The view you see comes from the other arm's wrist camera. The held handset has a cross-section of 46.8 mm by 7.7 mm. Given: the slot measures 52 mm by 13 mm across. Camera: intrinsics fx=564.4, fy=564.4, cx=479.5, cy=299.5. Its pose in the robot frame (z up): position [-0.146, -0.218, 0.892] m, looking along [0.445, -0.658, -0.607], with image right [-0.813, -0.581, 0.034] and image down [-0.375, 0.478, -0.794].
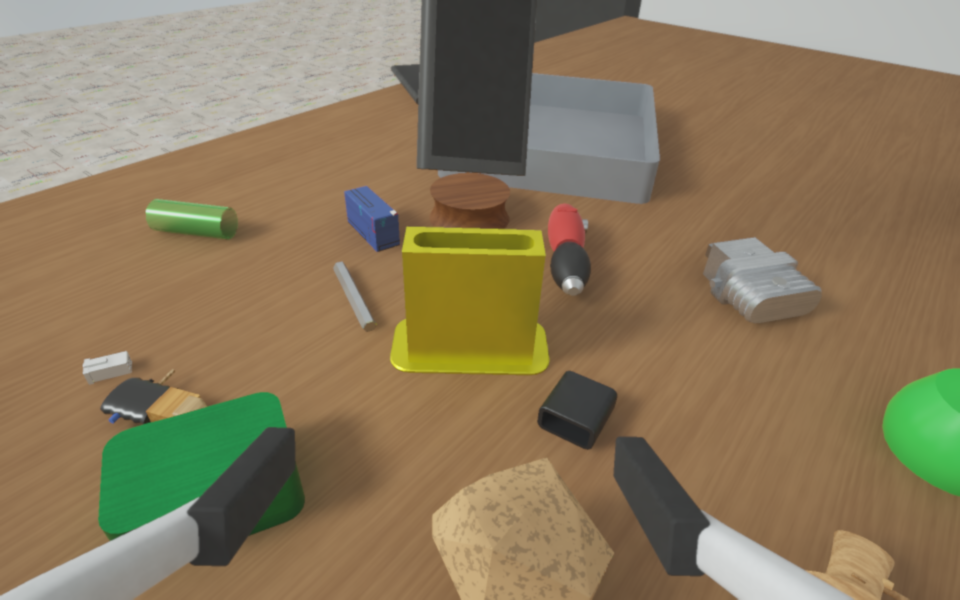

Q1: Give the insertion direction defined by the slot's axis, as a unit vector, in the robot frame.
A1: [0.00, 0.00, -1.00]
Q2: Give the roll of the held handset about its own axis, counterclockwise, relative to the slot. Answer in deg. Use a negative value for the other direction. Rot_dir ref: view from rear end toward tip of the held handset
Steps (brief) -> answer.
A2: Across its tip, its midline runs from [417, 168] to [523, 175]
Matched to the slot, that would run from [414, 169] to [531, 175]
So it's rolled about 26° counterclockwise
Answer: 26
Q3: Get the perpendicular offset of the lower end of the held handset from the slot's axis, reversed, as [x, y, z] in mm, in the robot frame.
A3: [-0.7, -1.2, 0.0]
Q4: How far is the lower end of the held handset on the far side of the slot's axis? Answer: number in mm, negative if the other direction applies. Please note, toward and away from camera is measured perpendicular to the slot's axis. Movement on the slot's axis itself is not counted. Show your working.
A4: Tip at [473, 172], slot at [474, 240]
Gap along the axis ≈ 31.8 mm
Pushed straight in, it lands at [471, 241]
Its miss has a component of 0.7 px to the near side
Scale that way ≈ 1.22 px/mm
Offset = 0.7 / 1.22 = 0.6 mm
Answer: -0.6
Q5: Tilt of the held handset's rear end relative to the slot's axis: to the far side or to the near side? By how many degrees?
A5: Far side, 26 degrees
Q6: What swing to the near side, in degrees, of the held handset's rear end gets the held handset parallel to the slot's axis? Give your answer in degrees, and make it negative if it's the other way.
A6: 26
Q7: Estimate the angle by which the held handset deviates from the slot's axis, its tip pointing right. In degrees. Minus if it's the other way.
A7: -1
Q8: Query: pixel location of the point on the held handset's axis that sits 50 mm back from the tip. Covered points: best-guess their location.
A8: [479, 37]
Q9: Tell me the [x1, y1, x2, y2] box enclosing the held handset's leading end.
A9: [416, 168, 525, 175]
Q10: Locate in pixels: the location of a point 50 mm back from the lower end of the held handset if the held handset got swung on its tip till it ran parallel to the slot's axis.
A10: [477, 36]
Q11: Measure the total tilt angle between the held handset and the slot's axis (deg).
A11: 26 degrees
